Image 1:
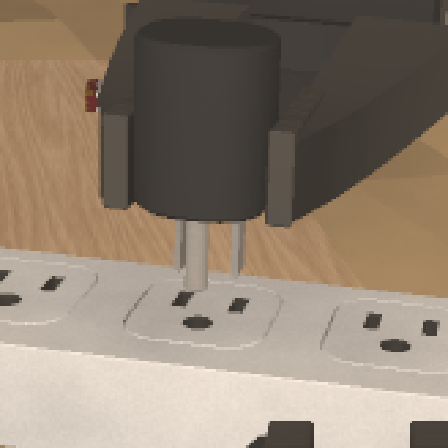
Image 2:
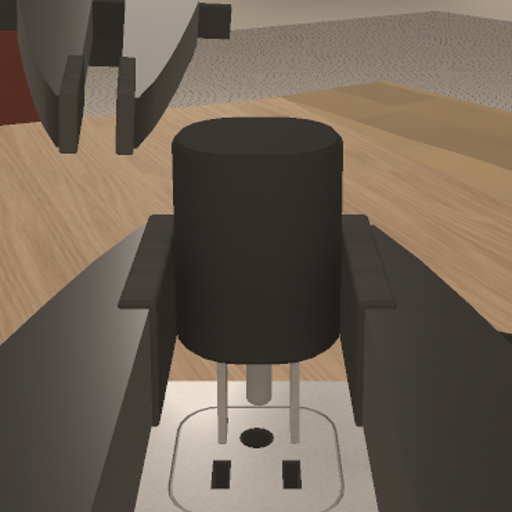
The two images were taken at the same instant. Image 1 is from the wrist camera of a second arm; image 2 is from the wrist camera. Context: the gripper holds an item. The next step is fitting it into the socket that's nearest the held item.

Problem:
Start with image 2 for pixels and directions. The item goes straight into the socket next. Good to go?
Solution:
Yes. It's lined up and straight, so guide it straight in.
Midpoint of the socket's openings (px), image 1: (204, 311)
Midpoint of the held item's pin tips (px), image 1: (203, 278)
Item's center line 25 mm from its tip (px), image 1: (205, 168)
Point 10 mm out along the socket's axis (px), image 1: (205, 269)
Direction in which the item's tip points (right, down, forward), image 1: [-0.07, 0.93, 0.37]
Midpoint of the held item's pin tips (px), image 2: (258, 418)
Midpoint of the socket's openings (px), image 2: (256, 456)
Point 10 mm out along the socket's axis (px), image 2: (256, 408)
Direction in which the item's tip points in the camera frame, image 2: [0.00, 0.98, 0.22]
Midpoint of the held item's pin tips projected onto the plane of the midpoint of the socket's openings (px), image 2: (258, 455)
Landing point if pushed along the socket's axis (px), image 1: (202, 311)
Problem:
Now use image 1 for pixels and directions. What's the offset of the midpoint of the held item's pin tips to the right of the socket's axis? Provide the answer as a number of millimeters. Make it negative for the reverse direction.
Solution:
-0.5
